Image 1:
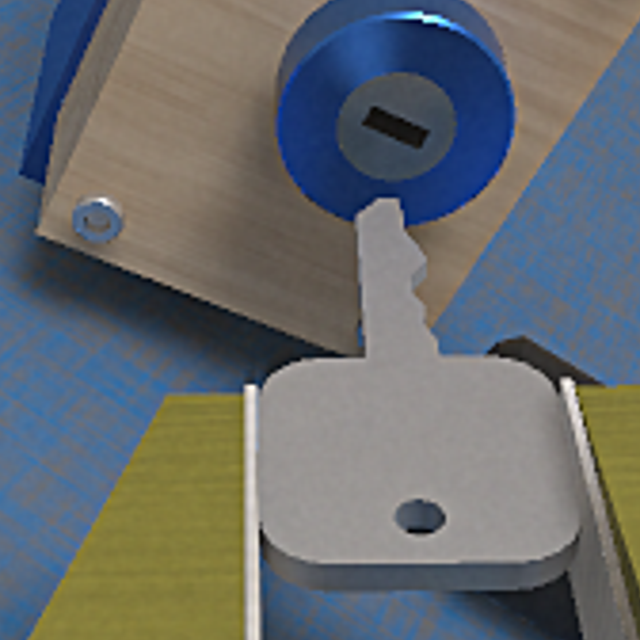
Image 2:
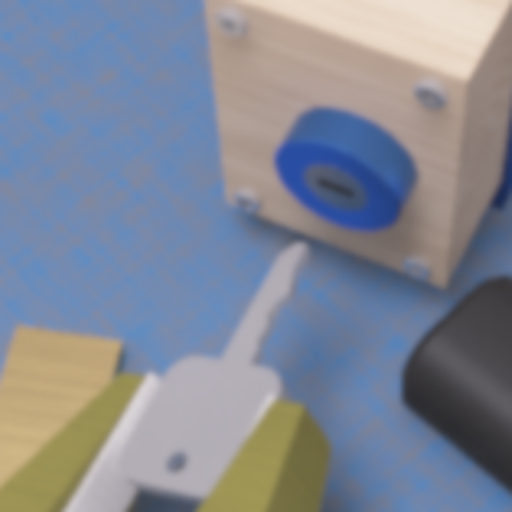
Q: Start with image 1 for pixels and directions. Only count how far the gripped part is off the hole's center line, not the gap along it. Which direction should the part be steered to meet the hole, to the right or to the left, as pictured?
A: It should be steered to the right.

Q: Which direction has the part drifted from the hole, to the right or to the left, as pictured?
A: It has drifted to the left.

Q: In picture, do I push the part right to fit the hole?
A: Yes

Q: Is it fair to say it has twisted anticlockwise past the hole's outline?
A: Yes

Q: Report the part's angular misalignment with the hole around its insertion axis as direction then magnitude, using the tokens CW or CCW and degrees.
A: CCW 27

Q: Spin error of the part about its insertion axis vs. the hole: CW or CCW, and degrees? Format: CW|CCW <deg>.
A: CCW 27

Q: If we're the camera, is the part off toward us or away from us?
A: away from us

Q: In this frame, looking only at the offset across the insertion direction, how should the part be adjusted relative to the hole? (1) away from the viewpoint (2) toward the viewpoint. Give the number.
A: 2

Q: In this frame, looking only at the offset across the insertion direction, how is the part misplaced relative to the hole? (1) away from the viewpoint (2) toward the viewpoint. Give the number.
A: 1

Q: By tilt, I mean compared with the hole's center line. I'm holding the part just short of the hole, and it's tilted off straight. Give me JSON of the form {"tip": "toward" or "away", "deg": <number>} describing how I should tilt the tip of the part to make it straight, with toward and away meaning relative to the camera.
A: {"tip": "away", "deg": 2}

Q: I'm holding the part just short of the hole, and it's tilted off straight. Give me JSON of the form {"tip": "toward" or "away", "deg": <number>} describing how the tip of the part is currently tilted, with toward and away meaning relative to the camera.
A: {"tip": "toward", "deg": 2}

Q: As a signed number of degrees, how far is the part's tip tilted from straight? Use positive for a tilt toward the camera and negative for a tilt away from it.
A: +2°
